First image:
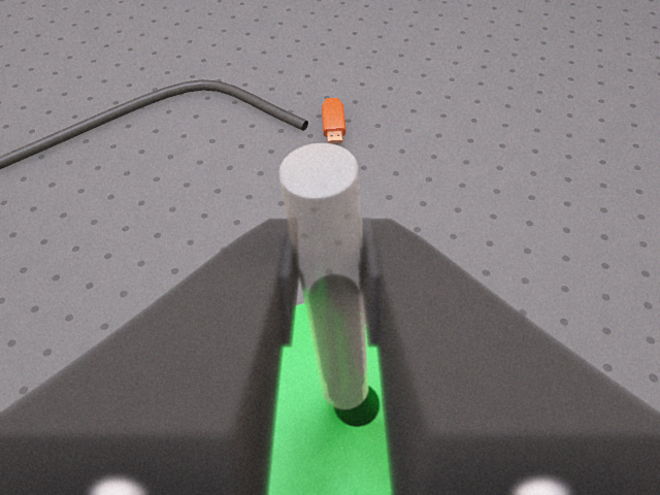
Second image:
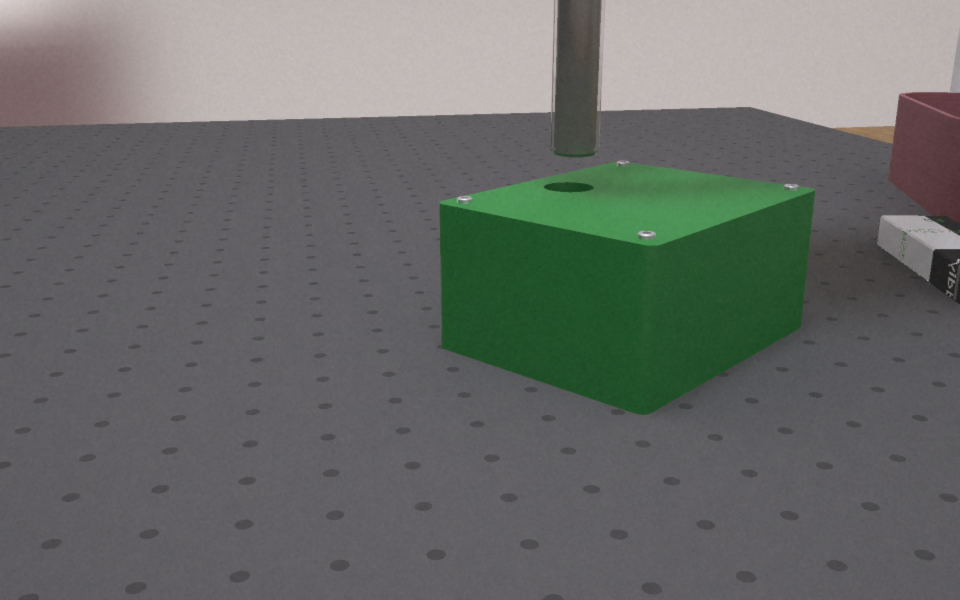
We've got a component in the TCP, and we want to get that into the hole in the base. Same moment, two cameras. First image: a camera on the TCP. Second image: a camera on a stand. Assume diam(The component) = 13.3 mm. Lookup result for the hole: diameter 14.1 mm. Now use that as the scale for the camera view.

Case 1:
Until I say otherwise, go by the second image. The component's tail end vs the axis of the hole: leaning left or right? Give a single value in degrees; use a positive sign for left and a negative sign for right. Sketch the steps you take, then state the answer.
Tip at (574, 152)
30 mm back along its center line: (578, 39)
If it were straight, that would be at (577, 38)
The difference has a component of 0.7 px right
At about 3.82 px/mm, that's 0.7 / 3.82 = 0.2 mm
Its tail end leans asin(0.2 / 30) = 0° that way
Answer: 0
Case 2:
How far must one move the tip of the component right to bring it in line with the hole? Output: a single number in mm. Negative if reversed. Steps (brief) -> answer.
Tip at (574, 152), hole at (568, 187)
Gap along the axis ≈ 10.3 mm
Pushed straight in, it lands at (573, 189)
Its miss has a component of 4.9 px right
Scale that way ≈ 3.61 px/mm
Offset = 4.9 / 3.61 = 1.4 mm
Answer: -1.4
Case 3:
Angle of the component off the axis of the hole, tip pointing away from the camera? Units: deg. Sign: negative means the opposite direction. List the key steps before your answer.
If it were straight, the component would be seen about 81° from end-on
It's seen about 77° from end-on
Its tail end leans 81 - 77 = 4° toward the camera, so its tip points away from the camera
Answer: +4
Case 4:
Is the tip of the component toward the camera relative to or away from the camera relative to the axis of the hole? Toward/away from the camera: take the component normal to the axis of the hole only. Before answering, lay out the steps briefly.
The second image: tip at (574, 152), hole at (568, 187)
The first image: tip at (345, 388), hole at (356, 403)
Let g be the gap along the axis, d the offset away from the second image's camera, and s the offset to the right in the second image
s ≈ 1.3 mm
In the second image it looks 9.4 mm out along the axis: 0.98 g + 0.2 d = 9.4
In the first image it looks -3.5 mm across the axis (right is positive): 0.89 d - 0.46 s = -3.5
Solving: g = 10.3 mm, d = -3.3 mm
Answer: toward
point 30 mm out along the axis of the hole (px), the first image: (358, 359)
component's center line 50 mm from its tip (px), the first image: (333, 290)
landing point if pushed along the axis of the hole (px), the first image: (345, 402)
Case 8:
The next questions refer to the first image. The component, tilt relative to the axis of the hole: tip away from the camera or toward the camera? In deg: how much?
toward, 1°
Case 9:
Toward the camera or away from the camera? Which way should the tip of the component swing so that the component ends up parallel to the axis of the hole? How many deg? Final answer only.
away, 1°
